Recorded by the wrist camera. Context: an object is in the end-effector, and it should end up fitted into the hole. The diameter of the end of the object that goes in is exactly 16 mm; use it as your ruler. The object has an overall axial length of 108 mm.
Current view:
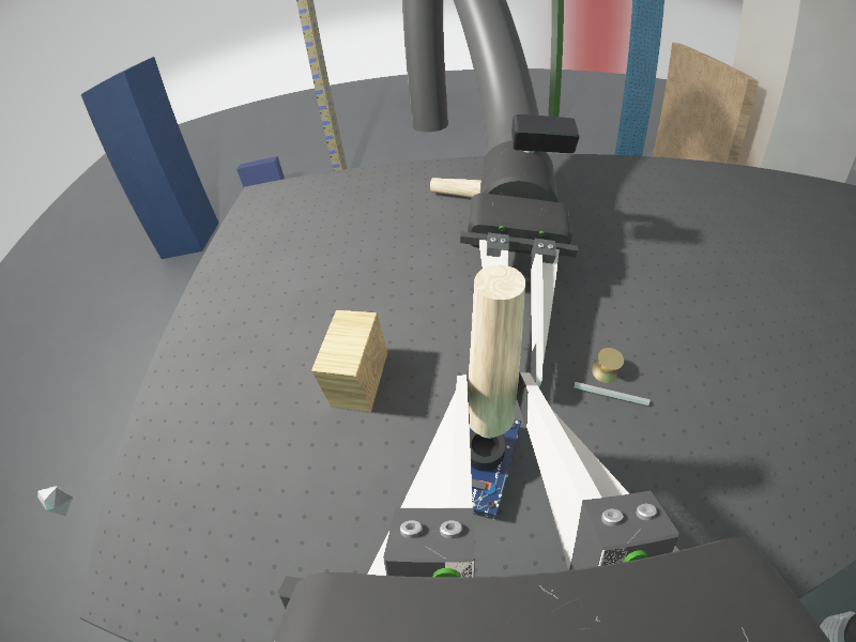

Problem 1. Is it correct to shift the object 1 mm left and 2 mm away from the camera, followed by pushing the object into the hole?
Yes. It's already straight, so go ahead.
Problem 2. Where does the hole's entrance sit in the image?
x=485, y=443
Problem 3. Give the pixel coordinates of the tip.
x=489, y=426
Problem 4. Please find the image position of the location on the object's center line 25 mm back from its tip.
x=491, y=403
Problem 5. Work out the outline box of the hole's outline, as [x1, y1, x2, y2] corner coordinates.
[471, 431, 499, 456]
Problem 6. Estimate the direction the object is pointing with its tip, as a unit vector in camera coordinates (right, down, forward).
[0.09, 0.67, 0.74]
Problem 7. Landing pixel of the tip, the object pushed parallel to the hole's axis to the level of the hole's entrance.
x=487, y=446
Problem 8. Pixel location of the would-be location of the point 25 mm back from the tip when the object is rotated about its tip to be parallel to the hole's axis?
x=491, y=403
